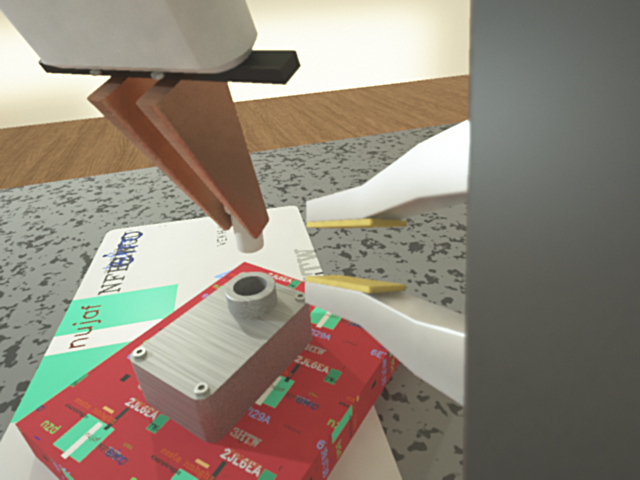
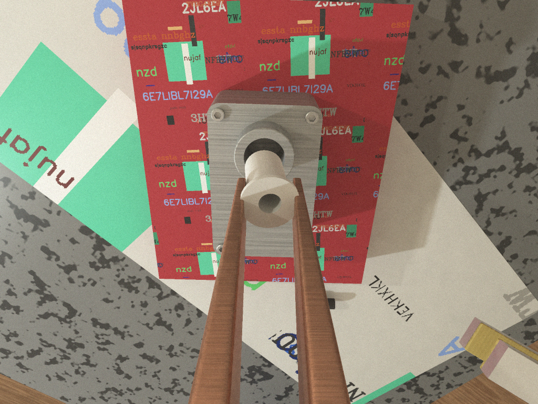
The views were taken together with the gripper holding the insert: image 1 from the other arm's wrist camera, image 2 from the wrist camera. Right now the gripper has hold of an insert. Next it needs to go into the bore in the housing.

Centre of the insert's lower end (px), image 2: [263, 167]
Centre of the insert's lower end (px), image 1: [250, 244]
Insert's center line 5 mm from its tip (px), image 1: [249, 237]
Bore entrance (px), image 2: [264, 158]
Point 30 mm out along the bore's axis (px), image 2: [263, 184]
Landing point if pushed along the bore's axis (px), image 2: [264, 147]
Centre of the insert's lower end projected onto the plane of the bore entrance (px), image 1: [255, 280]
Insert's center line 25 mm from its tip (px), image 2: [269, 199]
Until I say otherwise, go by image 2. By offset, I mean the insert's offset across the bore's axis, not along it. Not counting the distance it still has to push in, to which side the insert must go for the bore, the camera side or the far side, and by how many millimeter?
To the far side, 5.3 mm.
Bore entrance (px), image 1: [250, 285]
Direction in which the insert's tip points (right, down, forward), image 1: [0.01, 0.81, 0.59]
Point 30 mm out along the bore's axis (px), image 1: [242, 240]
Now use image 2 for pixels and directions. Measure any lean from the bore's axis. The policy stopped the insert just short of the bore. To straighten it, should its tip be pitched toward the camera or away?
Its tip should be pitched away from the camera.
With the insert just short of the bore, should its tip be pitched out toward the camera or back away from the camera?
Back away from the camera
